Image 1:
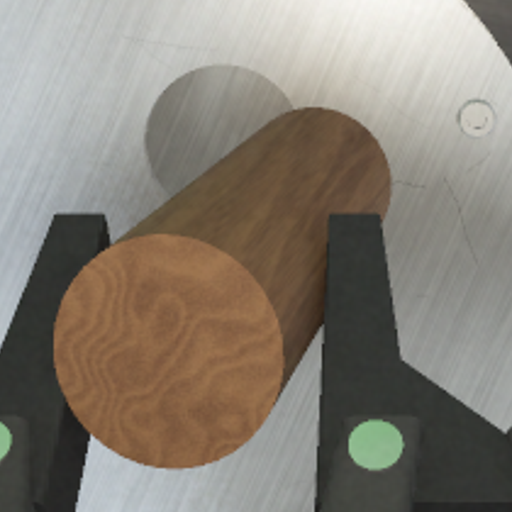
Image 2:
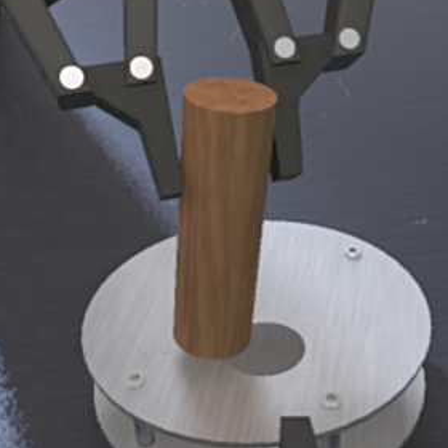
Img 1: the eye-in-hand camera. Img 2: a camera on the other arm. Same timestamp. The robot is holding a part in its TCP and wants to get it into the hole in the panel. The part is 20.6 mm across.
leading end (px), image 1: [315, 183]
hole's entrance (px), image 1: [222, 143]
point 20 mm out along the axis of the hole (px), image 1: [202, 173]
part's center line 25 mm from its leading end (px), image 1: [273, 231]
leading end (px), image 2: [212, 334]
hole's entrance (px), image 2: [264, 348]
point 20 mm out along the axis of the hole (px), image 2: [261, 287]
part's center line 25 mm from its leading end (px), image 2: [218, 253]
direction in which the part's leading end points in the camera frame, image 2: [-0.07, 0.84, 0.54]
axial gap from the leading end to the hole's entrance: 4 mm
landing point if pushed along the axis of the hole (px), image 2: [213, 345]
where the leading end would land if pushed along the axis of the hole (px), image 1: [317, 177]
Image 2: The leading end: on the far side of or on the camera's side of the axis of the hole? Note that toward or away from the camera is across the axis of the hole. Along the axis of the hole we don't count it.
far side
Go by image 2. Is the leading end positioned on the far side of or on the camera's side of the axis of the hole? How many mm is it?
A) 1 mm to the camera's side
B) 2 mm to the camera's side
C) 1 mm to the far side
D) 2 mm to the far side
D
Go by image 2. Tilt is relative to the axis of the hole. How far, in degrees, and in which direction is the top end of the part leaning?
7.7° to the right
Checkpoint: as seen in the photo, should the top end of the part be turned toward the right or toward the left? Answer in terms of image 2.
left
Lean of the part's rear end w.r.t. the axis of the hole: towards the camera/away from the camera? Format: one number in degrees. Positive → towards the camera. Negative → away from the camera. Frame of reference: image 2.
-1.8
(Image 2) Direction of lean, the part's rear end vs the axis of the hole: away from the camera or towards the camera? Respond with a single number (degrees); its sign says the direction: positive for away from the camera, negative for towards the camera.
1.8
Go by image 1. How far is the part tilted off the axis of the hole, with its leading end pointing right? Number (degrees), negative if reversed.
7.9
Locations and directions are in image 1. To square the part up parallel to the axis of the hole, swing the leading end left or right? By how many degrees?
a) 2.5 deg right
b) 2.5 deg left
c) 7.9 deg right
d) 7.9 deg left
d
